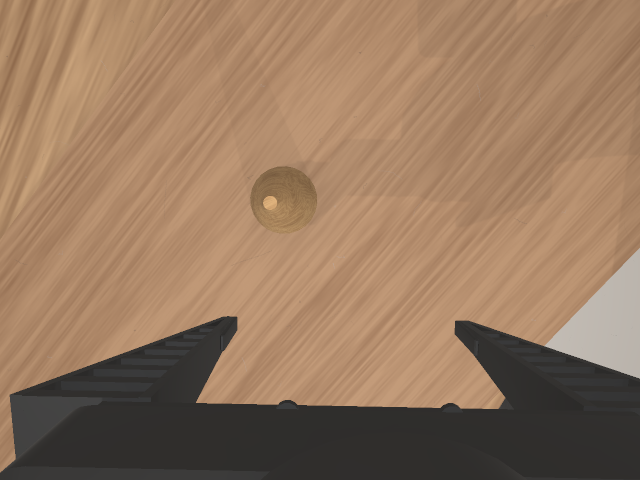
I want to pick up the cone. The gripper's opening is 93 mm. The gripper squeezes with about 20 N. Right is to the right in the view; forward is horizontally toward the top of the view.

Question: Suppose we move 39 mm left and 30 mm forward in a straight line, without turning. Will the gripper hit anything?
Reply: No.
